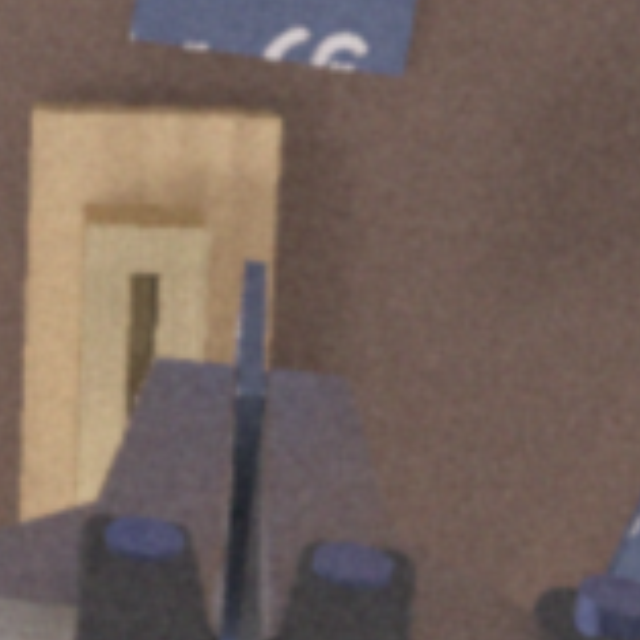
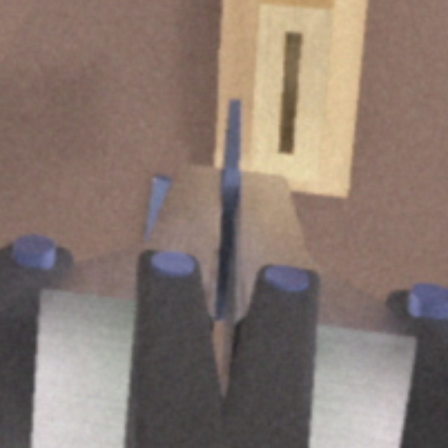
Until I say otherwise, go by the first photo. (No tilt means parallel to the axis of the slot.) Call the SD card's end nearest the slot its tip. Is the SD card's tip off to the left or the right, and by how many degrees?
The right, 9°
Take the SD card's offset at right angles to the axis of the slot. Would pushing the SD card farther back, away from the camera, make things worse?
No
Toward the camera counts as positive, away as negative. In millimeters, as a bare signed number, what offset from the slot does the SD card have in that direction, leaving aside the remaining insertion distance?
3.5
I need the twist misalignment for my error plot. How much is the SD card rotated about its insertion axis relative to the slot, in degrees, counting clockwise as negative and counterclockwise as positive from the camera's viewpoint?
-3°
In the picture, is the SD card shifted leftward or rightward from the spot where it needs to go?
It's shifted rightward.
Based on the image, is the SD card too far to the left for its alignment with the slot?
No
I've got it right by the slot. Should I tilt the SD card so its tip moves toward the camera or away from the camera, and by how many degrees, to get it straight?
Tip away from the camera, 4°
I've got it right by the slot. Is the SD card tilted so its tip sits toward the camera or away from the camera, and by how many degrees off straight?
Tip toward the camera, 4°
